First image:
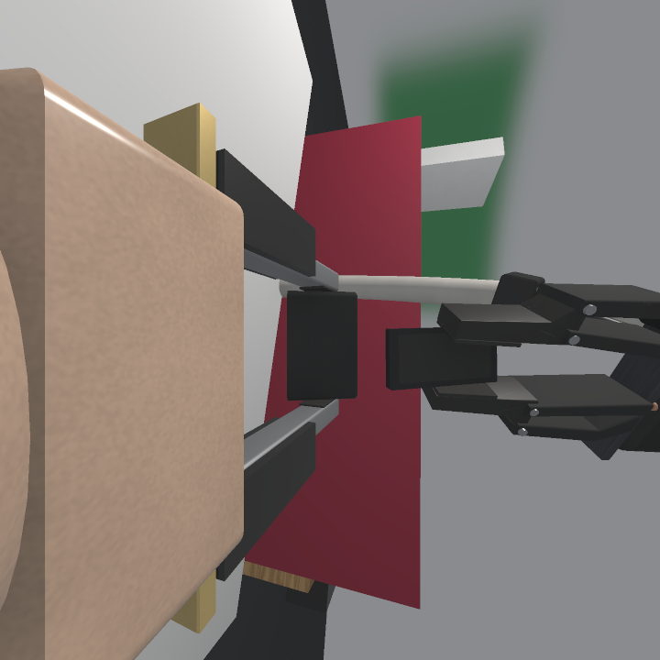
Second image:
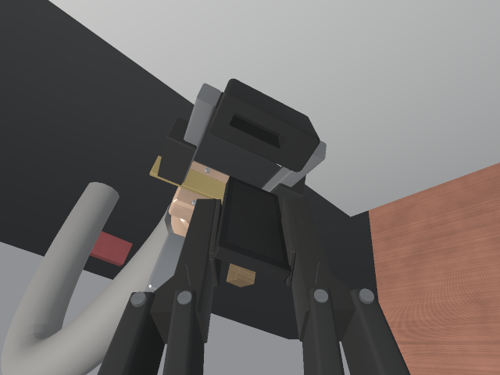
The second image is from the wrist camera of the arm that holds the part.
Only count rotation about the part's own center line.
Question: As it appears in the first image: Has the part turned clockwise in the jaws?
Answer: no

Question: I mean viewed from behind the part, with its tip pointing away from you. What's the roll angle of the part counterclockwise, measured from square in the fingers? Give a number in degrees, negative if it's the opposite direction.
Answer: -25

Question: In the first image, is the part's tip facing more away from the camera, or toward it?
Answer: toward

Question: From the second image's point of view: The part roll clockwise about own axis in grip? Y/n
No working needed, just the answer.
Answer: yes

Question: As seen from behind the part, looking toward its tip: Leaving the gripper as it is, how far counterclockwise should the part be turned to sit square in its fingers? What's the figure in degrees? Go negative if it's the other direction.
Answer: 25
